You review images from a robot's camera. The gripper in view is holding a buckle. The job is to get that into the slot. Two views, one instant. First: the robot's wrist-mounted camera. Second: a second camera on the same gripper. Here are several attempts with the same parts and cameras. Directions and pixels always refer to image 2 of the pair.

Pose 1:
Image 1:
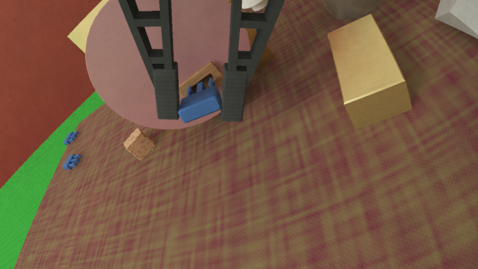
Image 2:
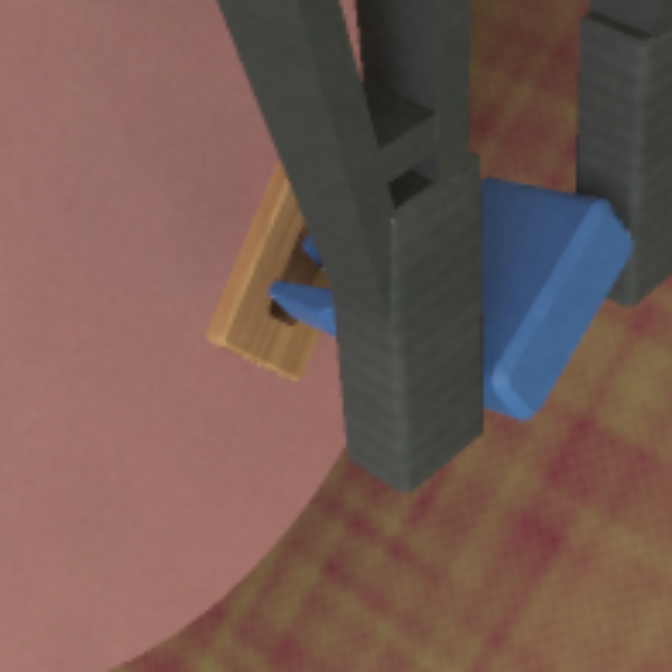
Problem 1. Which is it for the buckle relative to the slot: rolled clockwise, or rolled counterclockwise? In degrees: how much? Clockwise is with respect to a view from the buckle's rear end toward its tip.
clockwise, 14.4°

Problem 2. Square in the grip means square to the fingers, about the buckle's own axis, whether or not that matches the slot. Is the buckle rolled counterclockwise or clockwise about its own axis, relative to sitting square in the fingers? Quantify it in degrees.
counterclockwise, 25.3°

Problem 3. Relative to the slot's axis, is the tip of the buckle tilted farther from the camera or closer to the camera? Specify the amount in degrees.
farther, 10.3°

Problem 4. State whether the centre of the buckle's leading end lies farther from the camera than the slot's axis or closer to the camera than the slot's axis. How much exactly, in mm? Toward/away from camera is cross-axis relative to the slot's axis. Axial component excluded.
farther, 0.1 mm

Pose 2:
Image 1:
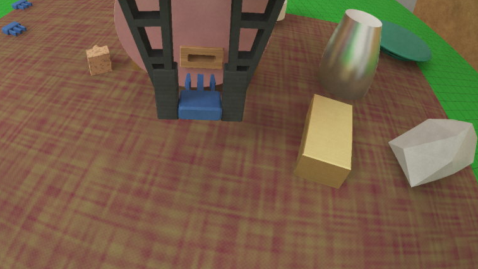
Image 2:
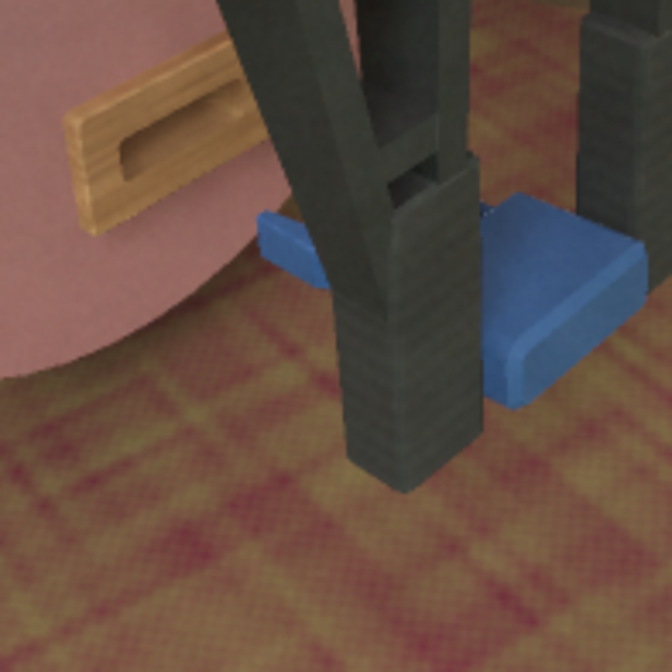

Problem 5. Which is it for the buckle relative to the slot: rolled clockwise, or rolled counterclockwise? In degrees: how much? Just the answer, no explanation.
clockwise, 0.4°

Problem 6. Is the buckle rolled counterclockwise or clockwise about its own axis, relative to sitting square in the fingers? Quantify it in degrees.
clockwise, 1.9°

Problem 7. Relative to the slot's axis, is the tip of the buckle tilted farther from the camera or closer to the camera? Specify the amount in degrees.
farther, 1.3°

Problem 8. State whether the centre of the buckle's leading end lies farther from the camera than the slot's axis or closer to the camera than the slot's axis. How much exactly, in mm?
farther, 0.1 mm

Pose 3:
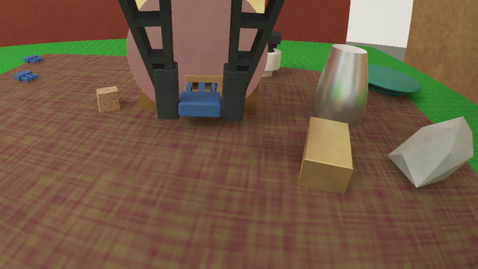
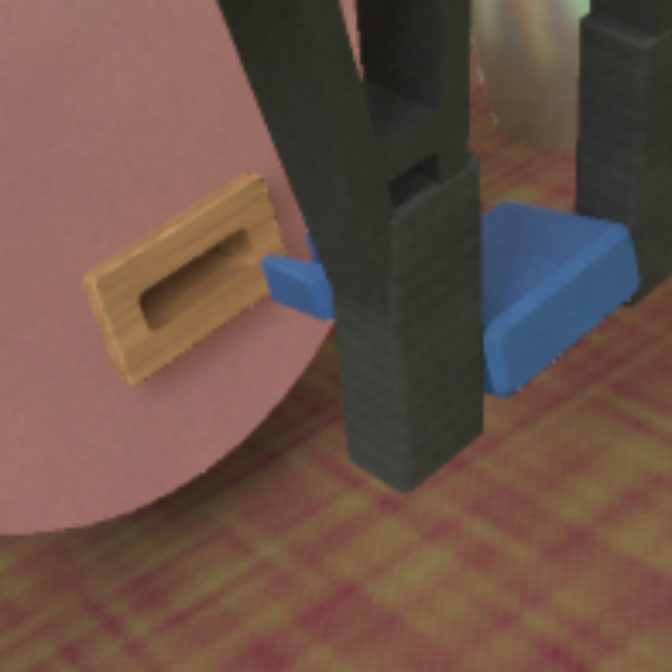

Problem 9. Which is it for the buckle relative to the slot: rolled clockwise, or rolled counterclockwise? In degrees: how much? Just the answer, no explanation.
0.0°

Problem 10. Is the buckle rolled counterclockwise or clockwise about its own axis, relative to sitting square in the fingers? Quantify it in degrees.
0.0°

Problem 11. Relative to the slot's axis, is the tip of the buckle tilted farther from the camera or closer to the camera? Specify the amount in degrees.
0.0°

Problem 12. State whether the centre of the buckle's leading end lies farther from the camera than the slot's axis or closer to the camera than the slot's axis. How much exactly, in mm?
closer, 8.4 mm

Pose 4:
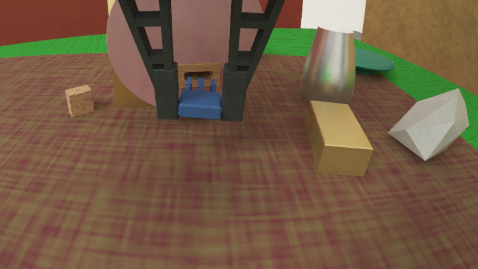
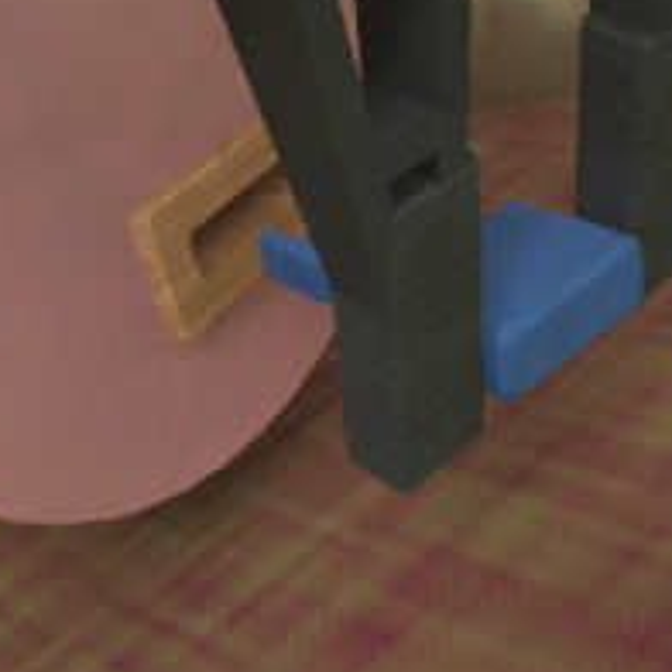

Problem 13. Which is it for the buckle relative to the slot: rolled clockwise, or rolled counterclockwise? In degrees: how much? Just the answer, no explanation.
clockwise, 3.0°

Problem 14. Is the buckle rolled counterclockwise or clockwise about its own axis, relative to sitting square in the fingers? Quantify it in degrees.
clockwise, 3.6°

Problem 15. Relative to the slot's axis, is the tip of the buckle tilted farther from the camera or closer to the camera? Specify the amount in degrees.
farther, 6.2°

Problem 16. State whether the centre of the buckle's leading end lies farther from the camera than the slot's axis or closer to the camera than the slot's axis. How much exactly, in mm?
closer, 0.1 mm

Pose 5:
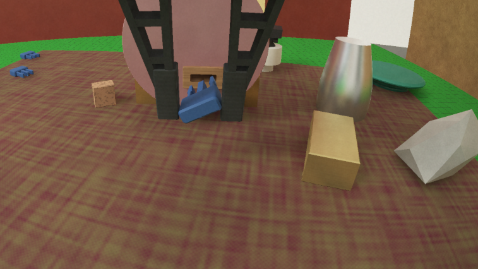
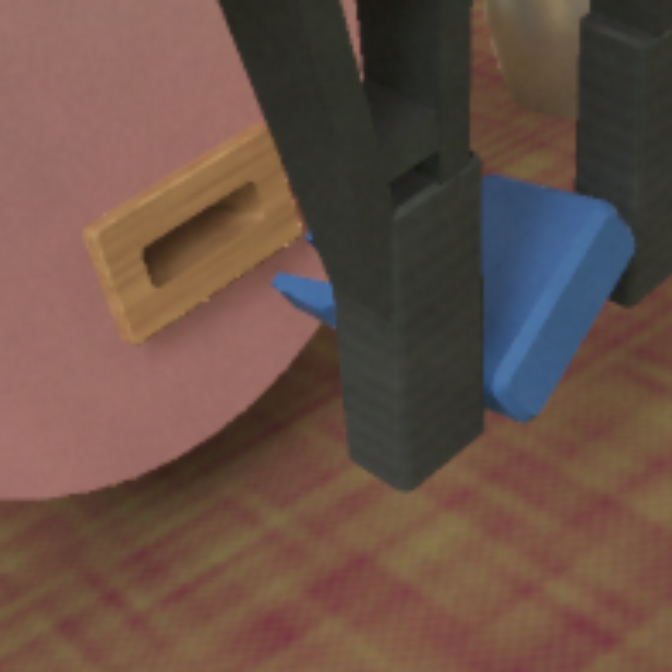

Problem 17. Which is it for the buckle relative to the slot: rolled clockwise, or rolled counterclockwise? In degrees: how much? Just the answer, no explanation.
counterclockwise, 27.3°

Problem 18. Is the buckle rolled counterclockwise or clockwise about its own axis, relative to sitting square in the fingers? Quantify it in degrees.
counterclockwise, 27.3°

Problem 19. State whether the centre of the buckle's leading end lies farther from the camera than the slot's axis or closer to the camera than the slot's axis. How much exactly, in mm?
closer, 2.4 mm
